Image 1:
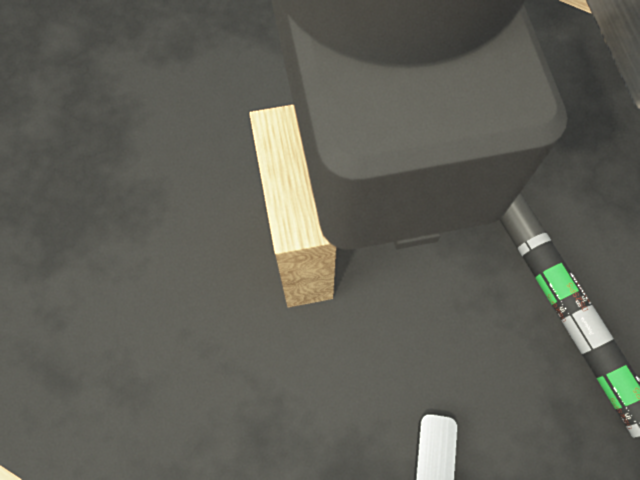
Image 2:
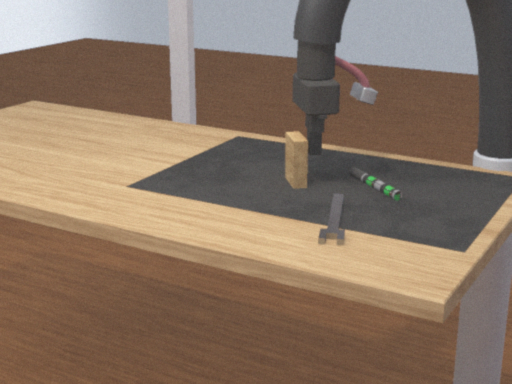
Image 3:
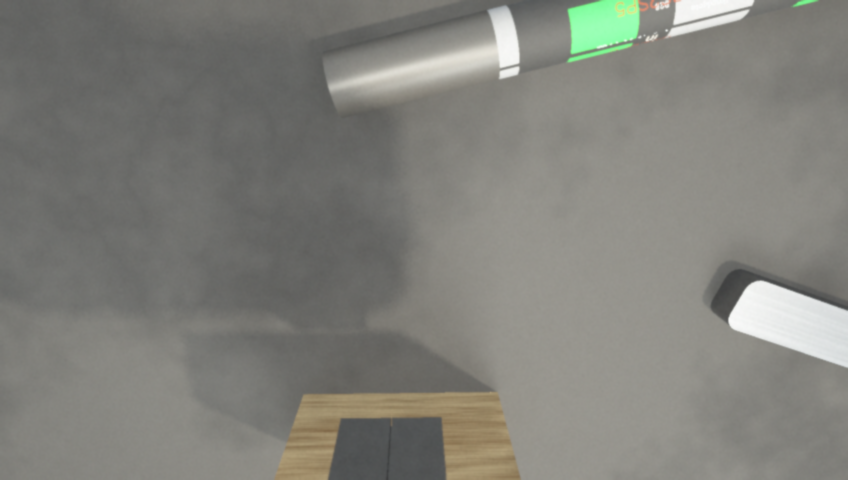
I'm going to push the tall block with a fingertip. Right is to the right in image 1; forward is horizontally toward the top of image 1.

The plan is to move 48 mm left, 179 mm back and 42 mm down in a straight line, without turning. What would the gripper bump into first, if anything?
The tall block
